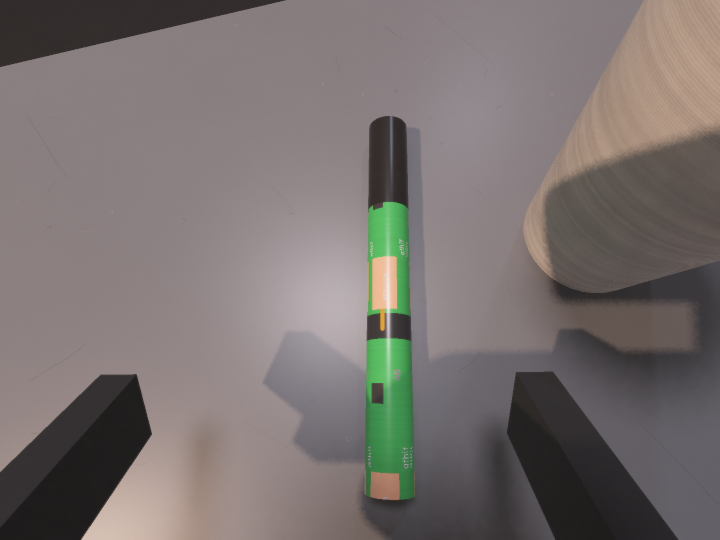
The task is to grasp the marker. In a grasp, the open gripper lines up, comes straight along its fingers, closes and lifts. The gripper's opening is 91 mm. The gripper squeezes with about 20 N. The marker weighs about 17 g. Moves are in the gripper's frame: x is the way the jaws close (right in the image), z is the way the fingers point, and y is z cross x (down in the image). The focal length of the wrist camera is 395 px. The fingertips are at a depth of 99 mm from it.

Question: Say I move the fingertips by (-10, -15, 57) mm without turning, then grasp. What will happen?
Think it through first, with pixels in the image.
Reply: Open fingertips: (190, 269) and (434, 266)
Their height above the table: 12 mm
Way in: clear.
The fingers overlap it by 13 mm from their tips.
Width at the pads: 15 mm
Once gripped, the pads press on it about 10° from head-on.
Weight: about 17 g
Center of mass: (388, 282)
The pads can hold that.
Answer: It's held firmly, and lifts cleanly.

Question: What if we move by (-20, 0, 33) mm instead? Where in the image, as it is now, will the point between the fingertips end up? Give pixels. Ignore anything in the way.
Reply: (275, 335)

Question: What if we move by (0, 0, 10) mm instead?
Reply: (330, 376)

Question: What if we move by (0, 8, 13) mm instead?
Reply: (332, 393)
